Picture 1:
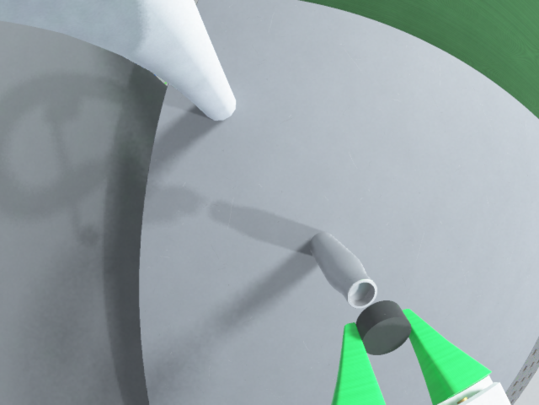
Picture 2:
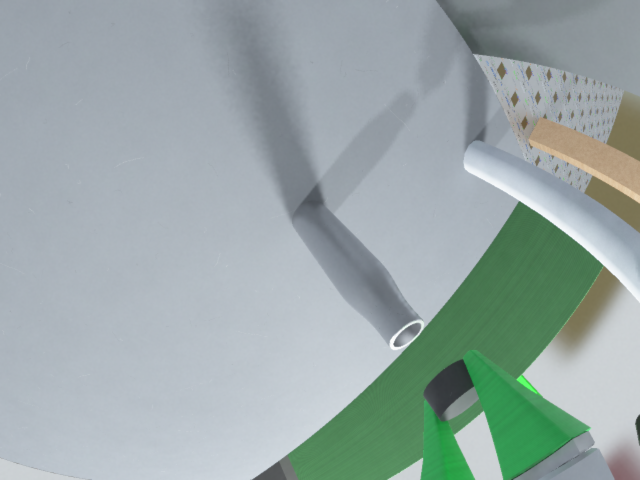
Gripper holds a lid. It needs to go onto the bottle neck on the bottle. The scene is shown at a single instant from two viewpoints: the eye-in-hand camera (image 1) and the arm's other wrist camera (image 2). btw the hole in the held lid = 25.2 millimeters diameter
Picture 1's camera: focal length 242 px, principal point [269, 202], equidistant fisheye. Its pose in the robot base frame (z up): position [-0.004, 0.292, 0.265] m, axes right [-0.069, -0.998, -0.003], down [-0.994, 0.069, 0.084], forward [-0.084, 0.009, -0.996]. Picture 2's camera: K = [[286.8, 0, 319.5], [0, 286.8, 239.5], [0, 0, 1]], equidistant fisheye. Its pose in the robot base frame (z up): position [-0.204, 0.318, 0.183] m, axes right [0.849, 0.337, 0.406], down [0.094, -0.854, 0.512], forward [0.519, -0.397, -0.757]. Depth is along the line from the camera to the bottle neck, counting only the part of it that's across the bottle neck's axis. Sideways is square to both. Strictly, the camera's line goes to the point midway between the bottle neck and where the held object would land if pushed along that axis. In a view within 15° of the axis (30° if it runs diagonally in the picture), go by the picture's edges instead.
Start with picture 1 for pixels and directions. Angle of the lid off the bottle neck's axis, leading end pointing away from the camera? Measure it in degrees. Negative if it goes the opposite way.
-4

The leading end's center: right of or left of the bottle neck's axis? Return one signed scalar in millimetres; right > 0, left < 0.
-1.7
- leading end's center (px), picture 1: [378, 319]
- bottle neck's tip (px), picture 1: [362, 294]
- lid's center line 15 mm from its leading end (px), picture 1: [387, 336]
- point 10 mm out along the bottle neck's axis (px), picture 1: [367, 301]
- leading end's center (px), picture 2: [447, 379]
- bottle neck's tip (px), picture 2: [407, 335]
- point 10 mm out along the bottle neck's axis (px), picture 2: [418, 348]
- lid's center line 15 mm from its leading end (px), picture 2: [464, 401]
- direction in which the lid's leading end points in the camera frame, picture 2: [-0.31, -0.43, 0.84]
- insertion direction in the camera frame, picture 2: [-0.41, -0.51, 0.76]
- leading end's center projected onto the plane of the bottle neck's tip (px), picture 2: [409, 332]
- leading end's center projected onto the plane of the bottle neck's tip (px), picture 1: [360, 295]

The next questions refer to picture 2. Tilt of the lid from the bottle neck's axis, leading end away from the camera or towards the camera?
away

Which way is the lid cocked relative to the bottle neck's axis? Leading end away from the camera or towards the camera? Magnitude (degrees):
away, 8 degrees
